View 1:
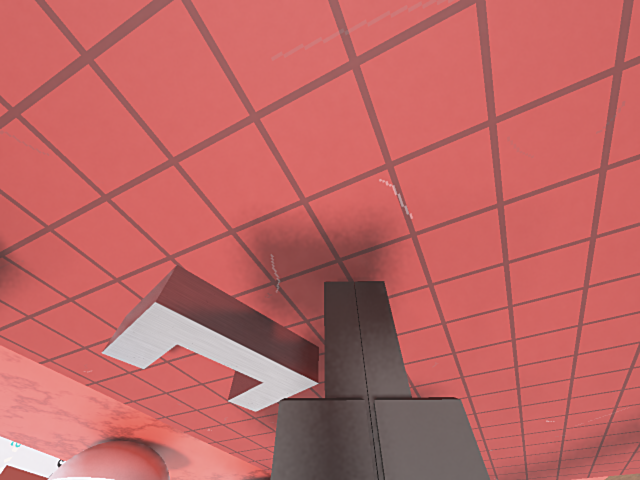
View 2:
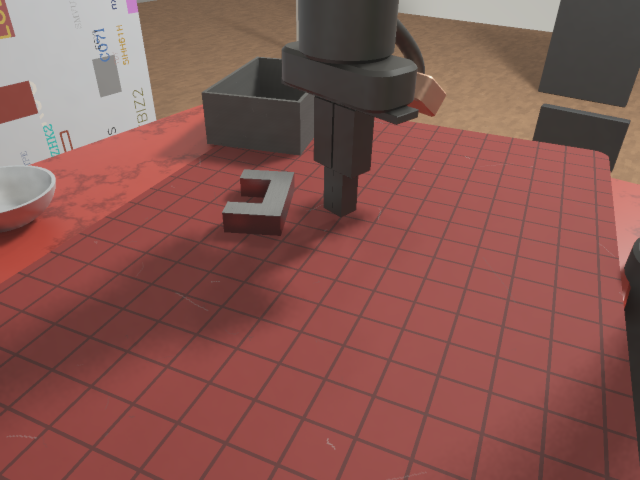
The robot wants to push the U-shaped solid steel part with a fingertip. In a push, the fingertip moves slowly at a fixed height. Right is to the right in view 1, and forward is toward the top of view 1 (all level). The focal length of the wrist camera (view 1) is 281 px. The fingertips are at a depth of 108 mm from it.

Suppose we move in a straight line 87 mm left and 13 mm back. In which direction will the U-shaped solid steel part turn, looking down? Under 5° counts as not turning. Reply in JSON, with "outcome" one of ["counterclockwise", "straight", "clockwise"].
{"outcome": "counterclockwise"}

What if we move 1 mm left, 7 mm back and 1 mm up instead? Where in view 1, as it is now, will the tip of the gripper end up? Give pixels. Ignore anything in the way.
(347, 308)

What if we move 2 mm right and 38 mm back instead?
(351, 349)
